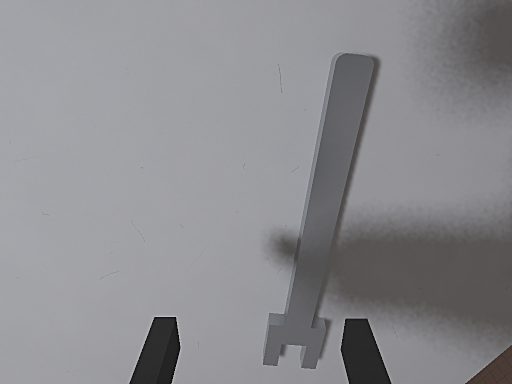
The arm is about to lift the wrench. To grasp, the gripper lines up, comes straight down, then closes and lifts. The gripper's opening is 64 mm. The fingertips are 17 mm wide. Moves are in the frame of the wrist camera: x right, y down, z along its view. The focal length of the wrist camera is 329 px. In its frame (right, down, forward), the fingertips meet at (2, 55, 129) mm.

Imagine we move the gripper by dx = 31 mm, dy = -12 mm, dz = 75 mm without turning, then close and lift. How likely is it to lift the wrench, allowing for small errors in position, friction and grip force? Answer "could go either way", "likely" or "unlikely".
likely

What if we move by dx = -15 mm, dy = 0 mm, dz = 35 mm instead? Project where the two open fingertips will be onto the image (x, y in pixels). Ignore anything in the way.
(164, 302) and (293, 303)

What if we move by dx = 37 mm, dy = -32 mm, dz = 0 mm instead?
(273, 251) and (438, 252)

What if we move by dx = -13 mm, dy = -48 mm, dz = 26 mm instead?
(163, 206) and (299, 207)
